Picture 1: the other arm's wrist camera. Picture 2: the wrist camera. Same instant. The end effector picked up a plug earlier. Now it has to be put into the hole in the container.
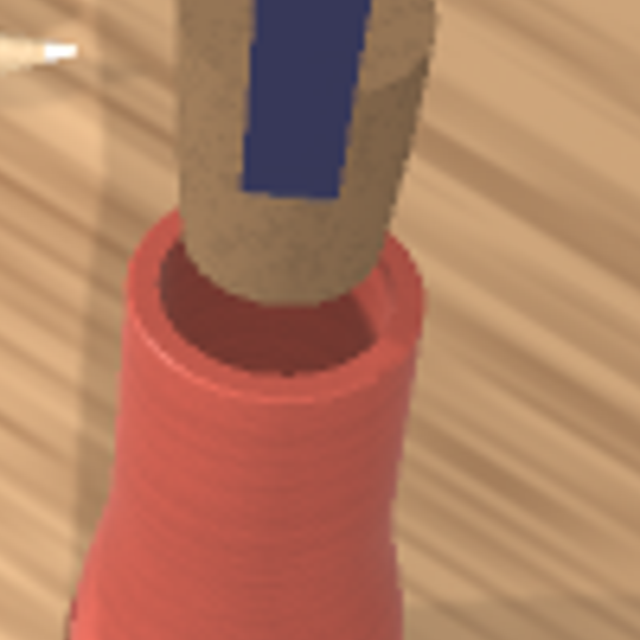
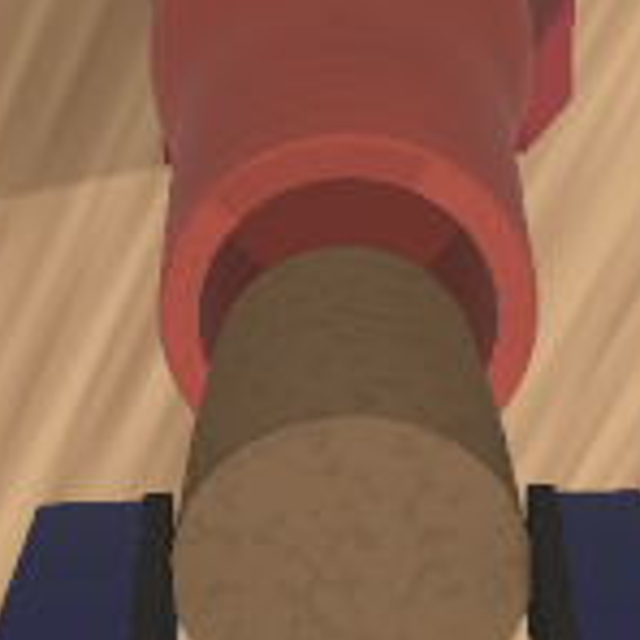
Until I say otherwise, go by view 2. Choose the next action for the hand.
It's lined up and straight, so push it straight in.

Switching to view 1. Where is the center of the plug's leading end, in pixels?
[282, 231]

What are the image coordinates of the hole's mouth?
[276, 288]

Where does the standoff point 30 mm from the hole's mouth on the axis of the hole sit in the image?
[302, 54]

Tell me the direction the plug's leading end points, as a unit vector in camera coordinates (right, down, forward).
[-0.09, 0.74, 0.67]

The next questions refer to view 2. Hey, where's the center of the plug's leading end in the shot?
[345, 368]

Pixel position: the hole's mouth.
[348, 321]

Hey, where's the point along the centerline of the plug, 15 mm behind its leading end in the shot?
[348, 475]

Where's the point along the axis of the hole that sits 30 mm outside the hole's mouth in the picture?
[354, 534]

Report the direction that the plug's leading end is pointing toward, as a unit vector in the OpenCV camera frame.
[-0.02, -0.65, 0.76]

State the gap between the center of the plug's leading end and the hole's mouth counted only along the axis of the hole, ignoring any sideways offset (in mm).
7

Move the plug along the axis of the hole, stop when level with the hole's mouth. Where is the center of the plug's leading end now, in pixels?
[344, 322]

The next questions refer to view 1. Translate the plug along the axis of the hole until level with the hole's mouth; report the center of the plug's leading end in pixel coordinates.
[276, 285]
